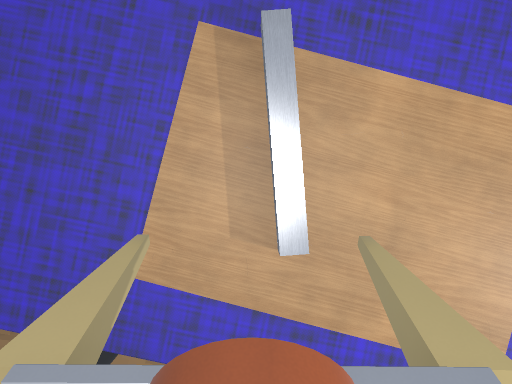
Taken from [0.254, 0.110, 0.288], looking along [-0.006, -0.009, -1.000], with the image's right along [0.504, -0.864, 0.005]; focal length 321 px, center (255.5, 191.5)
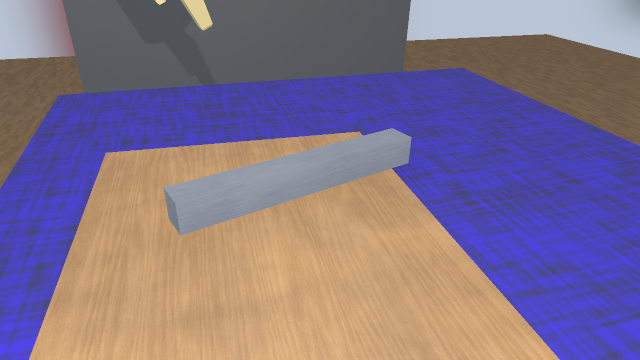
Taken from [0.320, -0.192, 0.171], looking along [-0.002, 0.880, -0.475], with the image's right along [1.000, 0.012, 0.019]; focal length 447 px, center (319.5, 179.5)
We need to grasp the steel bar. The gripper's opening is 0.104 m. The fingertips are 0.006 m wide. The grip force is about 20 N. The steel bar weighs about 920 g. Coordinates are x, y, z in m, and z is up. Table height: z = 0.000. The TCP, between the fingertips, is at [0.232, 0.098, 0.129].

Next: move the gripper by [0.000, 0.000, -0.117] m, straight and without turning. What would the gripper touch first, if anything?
Nothing

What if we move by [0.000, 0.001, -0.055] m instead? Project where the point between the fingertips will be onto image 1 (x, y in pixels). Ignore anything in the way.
[253, 225]

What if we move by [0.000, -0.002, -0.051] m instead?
[257, 229]

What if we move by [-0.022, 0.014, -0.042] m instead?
[216, 247]

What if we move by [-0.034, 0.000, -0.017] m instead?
[222, 288]
